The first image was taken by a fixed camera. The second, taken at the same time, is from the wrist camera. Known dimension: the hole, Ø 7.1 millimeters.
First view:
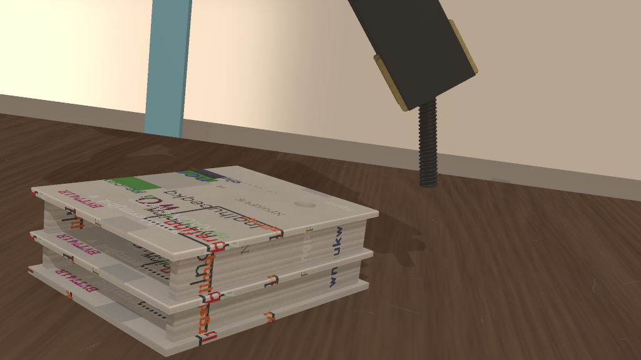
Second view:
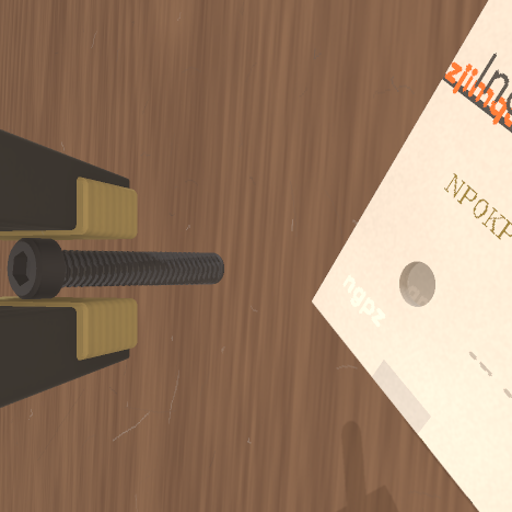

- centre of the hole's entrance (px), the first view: (304, 204)
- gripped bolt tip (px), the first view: (428, 185)
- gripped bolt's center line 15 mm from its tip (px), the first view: (427, 139)
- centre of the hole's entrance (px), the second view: (416, 284)
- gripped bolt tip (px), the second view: (214, 268)
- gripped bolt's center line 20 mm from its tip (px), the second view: (130, 268)
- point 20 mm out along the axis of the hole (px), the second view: (324, 285)
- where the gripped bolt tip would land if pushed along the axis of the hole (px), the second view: (261, 268)
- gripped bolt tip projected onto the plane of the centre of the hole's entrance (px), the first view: (423, 220)
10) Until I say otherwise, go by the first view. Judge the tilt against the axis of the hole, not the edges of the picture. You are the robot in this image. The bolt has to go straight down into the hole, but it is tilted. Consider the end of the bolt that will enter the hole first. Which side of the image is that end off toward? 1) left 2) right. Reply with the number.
2
